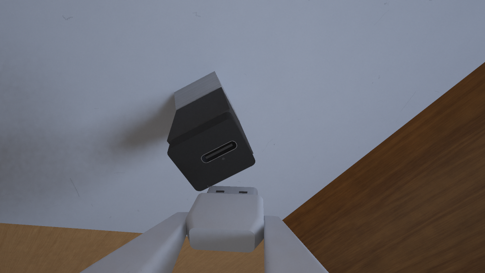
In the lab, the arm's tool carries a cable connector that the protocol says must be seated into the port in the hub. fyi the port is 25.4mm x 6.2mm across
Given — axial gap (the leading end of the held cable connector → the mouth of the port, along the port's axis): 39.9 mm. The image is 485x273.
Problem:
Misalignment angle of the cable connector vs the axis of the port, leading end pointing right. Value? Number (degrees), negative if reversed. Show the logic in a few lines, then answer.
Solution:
Leading end at x=233, y=191
30 mm back along its center line: x=223, y=232
If it were straight, that would be at x=243, y=244
The difference has a component of 18.0 px left
At about 2.7 px/mm, that's 18.0 / 2.7 = 6.7 mm
Its tail end leans asin(6.7 / 30) = 13° that way, so its leading end points right
Final answer: 13
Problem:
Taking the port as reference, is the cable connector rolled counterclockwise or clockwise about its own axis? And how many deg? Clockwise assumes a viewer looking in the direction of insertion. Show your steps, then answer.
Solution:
Across its leading end, its midline runs from x=208, y=190 to x=257, y=192
Matched to the port, that would run from x=211, y=200 to x=255, y=182
So it's rolled about 26° clockwise
Final answer: 26 deg clockwise
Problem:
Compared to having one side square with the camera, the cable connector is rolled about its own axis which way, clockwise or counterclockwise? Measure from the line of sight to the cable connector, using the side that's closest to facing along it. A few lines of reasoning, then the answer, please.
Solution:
Across its leading end, its midline runs from x=208, y=190 to x=257, y=192
Square to the camera, that would run from x=209, y=185 to x=257, y=197
So it's rolled about 13° counterclockwise
Final answer: counterclockwise
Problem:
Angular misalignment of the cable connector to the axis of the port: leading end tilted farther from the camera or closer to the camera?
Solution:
farther
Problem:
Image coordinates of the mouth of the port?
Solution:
x=219, y=152
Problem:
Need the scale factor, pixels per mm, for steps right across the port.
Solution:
1.5
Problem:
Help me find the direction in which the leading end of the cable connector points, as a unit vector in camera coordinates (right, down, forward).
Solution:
[0.07, -0.25, 0.96]
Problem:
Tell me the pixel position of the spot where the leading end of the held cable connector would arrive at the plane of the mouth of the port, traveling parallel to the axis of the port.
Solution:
x=225, y=151
